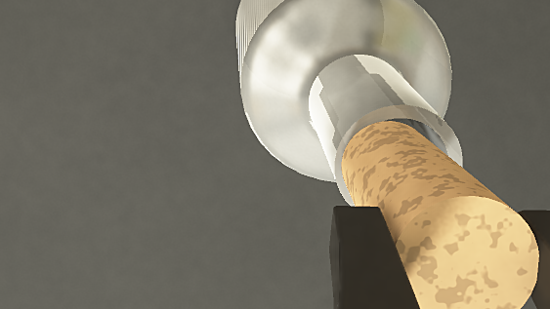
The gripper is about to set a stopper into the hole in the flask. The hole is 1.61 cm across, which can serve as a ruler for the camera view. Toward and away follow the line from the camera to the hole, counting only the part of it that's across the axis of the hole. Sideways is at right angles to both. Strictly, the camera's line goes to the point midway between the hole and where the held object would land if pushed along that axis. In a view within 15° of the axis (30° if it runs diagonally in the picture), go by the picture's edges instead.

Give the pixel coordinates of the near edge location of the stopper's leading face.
(363, 128)
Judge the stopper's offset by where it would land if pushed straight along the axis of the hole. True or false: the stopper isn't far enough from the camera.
True
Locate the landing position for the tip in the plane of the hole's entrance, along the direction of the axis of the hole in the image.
(386, 163)
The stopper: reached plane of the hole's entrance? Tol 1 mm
Yes
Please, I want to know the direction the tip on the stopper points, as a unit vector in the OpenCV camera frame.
[0.00, -0.16, 0.99]
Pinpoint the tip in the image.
(386, 164)
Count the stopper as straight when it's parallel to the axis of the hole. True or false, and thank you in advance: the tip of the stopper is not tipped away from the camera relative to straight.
False
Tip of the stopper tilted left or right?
Left
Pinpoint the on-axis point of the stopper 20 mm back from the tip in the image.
(425, 215)
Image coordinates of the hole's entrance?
(398, 165)
